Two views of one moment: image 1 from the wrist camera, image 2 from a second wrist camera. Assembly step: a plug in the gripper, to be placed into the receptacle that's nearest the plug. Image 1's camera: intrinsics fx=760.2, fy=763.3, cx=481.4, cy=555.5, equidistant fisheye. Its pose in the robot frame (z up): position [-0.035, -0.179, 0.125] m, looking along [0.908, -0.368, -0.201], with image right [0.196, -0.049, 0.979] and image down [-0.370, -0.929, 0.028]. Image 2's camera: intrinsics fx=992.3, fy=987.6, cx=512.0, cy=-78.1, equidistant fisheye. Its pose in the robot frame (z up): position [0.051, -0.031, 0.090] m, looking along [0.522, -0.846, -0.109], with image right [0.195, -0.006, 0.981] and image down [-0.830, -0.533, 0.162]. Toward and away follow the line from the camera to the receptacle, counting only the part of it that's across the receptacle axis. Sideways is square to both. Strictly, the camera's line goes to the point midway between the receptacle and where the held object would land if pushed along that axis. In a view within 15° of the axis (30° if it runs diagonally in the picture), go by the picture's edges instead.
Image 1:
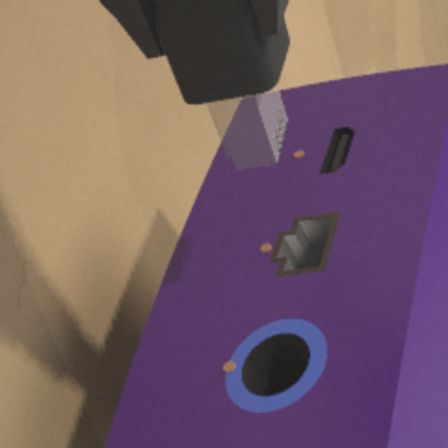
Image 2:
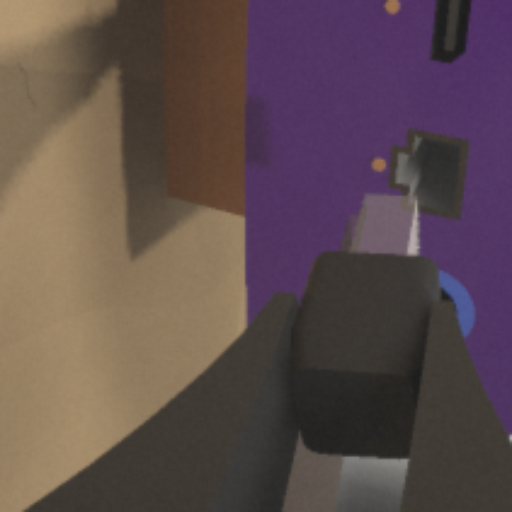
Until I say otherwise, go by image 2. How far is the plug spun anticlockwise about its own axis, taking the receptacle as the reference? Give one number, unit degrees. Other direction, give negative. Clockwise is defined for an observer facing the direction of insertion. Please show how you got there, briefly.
Across its leading end, its midline runs from (359, 230) to (427, 232)
Matched to the receptacle, that would run from (359, 227) to (427, 236)
So it's rolled about 6° anticlockwise
So: 6
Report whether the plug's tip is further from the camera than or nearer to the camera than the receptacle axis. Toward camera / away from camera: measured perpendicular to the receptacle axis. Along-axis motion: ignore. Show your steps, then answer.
Image 2: leading end at (393, 231), receptacle at (434, 175)
Image 1: leading end at (263, 145), receptacle at (308, 243)
Let g be the gap along the axis, d the offset away from image 2's camera, and s the offset to the right in image 2
s ≈ -1.9 mm
In image 2 it looks 8.9 mm out along the axis: 0.54 g + 0.84 d + 0.01 s = 8.9
In image 1 it looks 18.2 mm out along the axis: 0.76 g - 0.44 d - 0.48 s = 18.2
Solving: g = 21.1 mm, d = -2.9 mm
So: Nearer
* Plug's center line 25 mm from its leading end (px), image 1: (221, 17)
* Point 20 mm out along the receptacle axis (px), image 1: (265, 162)
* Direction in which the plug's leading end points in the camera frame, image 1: [0.04, 0.34, 0.94]
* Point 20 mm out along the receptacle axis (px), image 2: (400, 249)
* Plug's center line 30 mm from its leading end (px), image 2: (361, 388)
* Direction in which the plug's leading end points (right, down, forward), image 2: [0.01, -0.28, 0.96]
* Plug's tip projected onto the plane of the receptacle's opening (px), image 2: (429, 154)
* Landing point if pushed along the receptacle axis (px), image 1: (308, 230)
